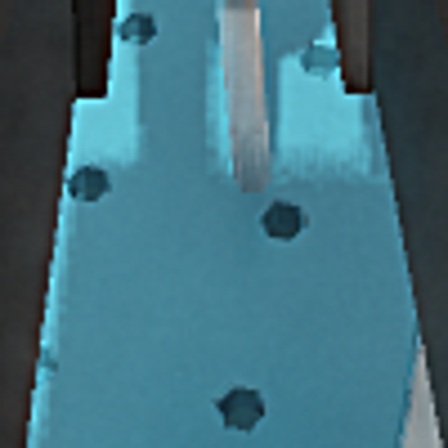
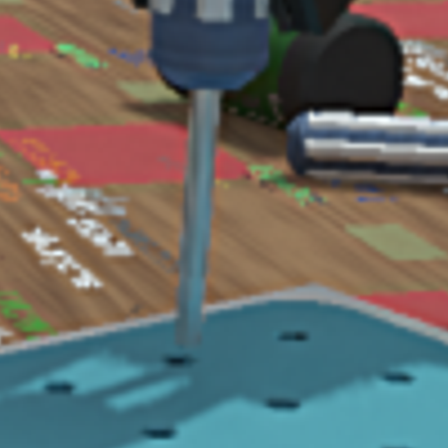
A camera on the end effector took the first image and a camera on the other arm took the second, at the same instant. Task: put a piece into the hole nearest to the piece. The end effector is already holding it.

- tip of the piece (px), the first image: [252, 179]
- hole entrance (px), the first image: [283, 219]
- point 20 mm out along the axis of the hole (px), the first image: [281, 101]
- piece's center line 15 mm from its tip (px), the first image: [245, 90]
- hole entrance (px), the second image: [178, 359]
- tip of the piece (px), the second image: [187, 344]
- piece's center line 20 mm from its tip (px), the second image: [197, 202]
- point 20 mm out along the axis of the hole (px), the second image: [185, 219]
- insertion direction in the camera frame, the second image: [-0.02, 0.95, 0.31]
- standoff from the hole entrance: 4 mm
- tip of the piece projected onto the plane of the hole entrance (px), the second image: [186, 368]
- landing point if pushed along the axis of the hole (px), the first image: [253, 199]
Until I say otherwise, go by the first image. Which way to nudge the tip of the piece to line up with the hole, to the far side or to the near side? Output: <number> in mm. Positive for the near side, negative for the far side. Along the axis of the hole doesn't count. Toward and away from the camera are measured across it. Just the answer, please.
2
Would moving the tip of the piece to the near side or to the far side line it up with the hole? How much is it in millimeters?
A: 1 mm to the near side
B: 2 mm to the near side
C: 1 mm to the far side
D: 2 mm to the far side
B
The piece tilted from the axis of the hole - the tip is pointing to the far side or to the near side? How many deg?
0 degrees
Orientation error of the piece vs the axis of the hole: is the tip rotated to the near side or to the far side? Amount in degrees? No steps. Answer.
0 degrees
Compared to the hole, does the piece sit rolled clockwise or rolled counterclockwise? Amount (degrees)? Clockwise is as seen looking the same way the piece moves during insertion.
Hard to tell from this view: somewhere between 1 degree clockwise and 30 degrees counterclockwise. A closer look or another angle would help.
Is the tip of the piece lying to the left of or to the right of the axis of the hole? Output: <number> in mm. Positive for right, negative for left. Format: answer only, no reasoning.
-3
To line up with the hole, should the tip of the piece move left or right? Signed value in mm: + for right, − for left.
3
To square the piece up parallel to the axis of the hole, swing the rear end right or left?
right
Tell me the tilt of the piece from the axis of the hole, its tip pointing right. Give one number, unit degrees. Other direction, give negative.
2
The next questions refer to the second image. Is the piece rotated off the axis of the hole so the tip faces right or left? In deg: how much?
1 degree left
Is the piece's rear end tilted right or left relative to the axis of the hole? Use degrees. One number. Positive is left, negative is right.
-1
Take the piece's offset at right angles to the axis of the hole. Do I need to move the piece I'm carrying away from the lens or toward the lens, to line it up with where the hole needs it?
I need to move it away from the lens.
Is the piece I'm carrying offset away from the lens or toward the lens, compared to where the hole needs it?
It's offset toward the lens.
